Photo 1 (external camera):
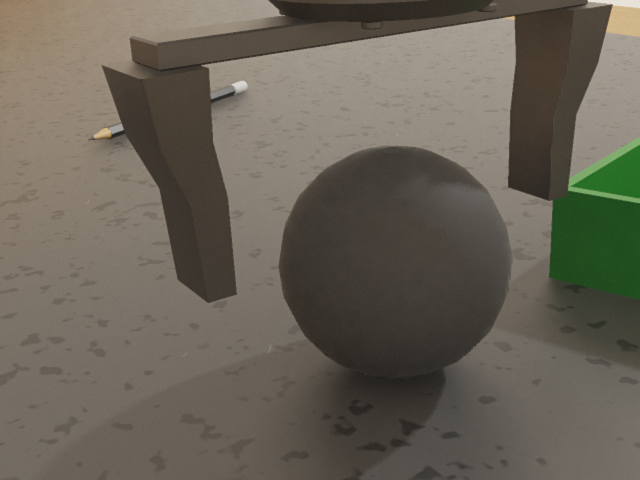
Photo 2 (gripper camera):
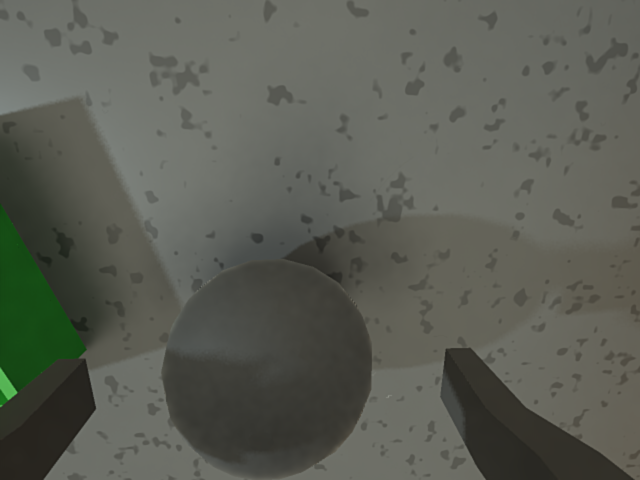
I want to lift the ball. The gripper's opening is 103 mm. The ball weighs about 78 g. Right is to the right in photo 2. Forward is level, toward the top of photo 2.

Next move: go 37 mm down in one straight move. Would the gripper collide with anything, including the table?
Yes
